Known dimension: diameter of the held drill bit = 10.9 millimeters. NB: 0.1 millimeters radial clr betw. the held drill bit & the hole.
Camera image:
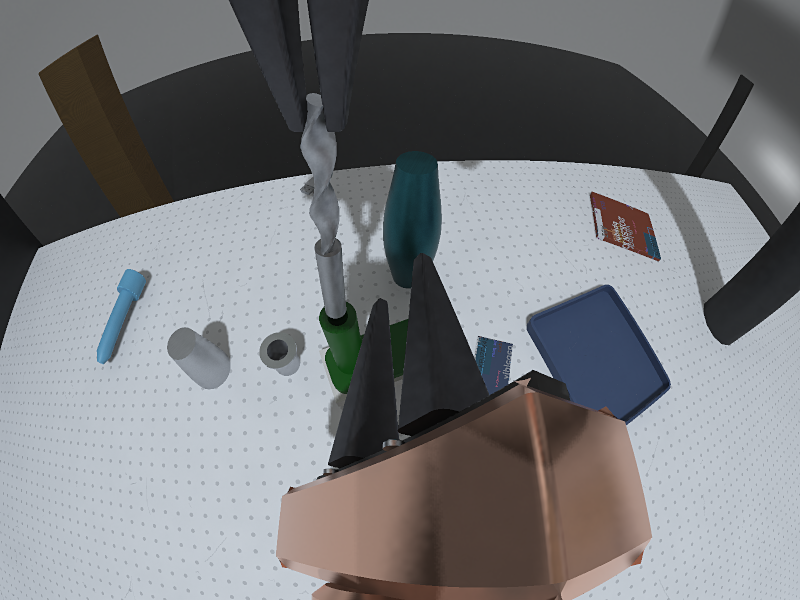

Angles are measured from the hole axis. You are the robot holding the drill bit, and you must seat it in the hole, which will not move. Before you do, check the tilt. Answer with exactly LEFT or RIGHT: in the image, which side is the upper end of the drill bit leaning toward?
RIGHT
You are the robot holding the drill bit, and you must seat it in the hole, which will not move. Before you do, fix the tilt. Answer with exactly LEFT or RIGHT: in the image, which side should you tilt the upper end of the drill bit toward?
LEFT
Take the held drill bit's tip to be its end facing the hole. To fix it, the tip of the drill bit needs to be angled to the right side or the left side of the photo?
It needs to be angled to the right side.
